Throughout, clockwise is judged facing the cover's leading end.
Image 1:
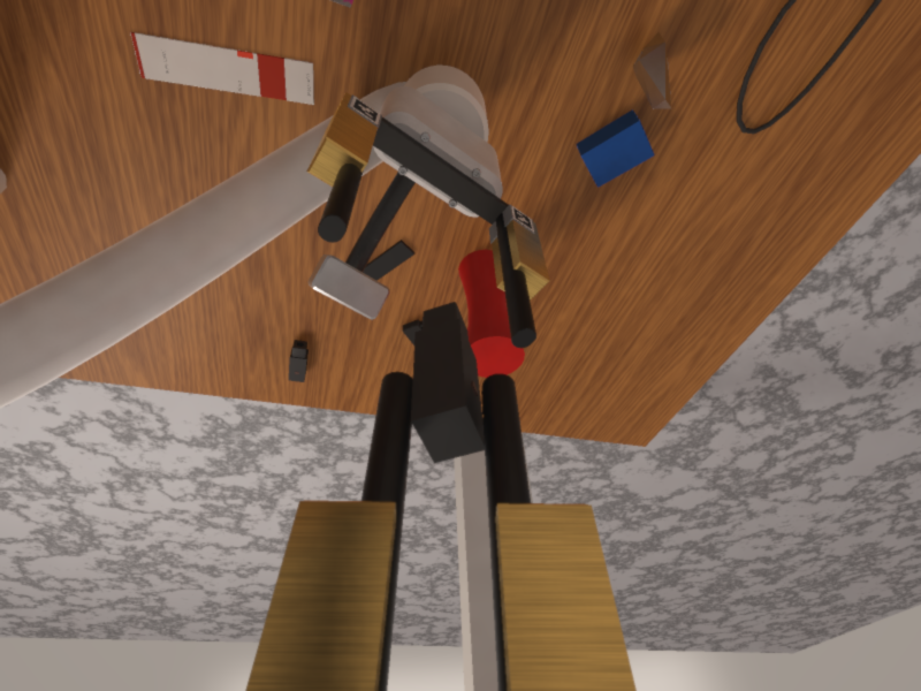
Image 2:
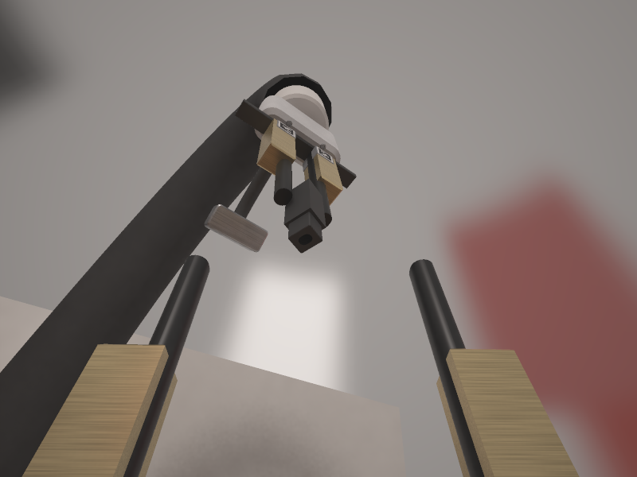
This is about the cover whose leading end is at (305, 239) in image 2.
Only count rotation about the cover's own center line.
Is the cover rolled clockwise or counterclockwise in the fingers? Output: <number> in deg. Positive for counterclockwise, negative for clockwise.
-20
